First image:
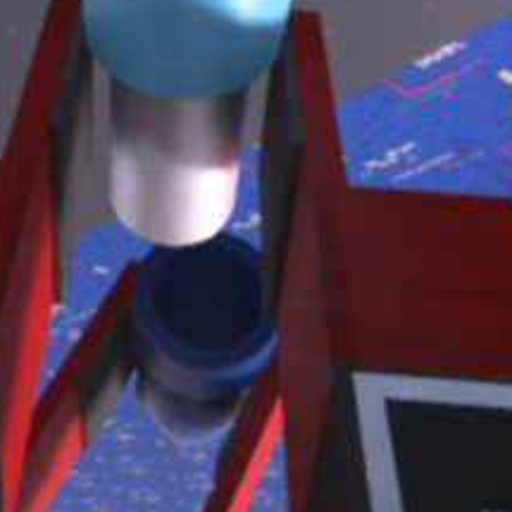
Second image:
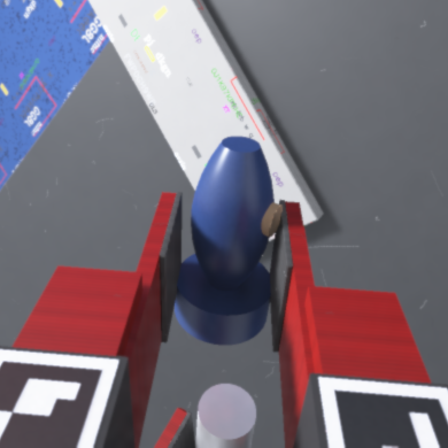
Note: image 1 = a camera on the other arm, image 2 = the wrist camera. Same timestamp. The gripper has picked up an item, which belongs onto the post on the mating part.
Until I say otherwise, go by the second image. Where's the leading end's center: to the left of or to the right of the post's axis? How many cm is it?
Left, 0.42 cm

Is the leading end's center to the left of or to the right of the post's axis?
Left

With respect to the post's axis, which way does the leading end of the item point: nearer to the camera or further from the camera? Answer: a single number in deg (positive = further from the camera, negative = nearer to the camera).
-1

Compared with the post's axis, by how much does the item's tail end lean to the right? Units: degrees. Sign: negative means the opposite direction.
+1

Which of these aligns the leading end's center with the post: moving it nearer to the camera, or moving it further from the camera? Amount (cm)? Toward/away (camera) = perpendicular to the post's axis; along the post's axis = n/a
Nearer, 0.58 cm

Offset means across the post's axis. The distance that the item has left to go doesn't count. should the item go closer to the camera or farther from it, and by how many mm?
closer to the camera, 5.8 mm
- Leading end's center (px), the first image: (207, 294)
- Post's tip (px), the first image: (172, 190)
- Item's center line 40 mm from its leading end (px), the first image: (189, 411)
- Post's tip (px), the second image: (227, 409)
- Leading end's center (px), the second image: (220, 308)
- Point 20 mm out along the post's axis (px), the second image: (233, 358)
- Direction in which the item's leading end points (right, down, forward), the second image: [-0.09, 0.88, 0.47]
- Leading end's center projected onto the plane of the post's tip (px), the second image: (213, 387)
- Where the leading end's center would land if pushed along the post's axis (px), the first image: (222, 168)
